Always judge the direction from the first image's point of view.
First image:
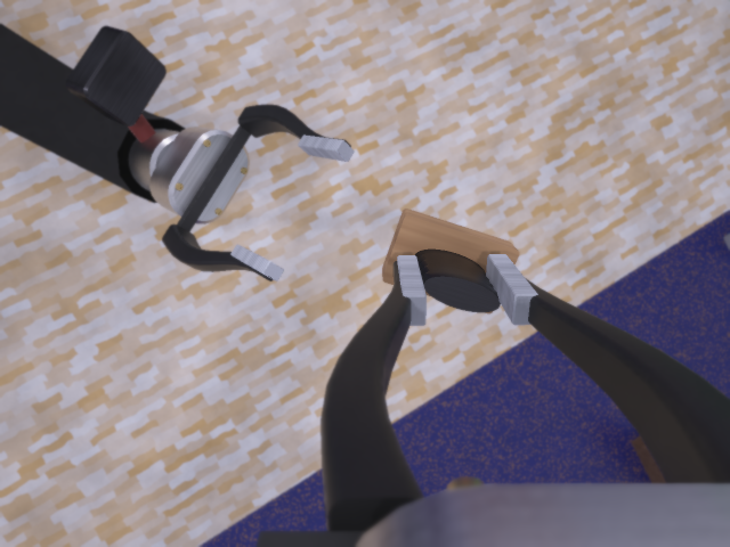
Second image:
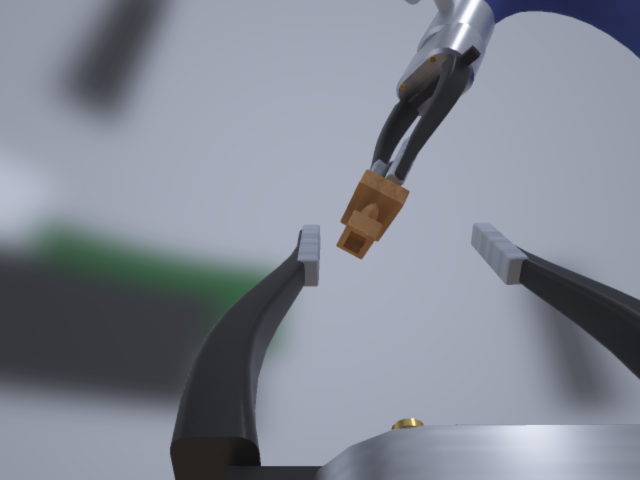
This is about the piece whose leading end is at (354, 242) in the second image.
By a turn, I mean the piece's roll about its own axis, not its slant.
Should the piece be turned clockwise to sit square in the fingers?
No
